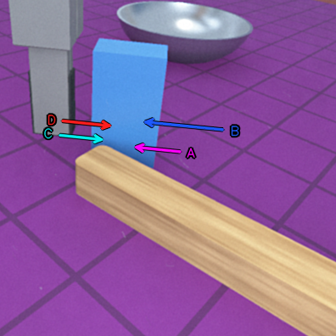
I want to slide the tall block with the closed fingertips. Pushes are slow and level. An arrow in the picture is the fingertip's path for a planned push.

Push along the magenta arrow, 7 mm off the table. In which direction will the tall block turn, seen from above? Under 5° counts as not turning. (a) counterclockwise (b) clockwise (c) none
c
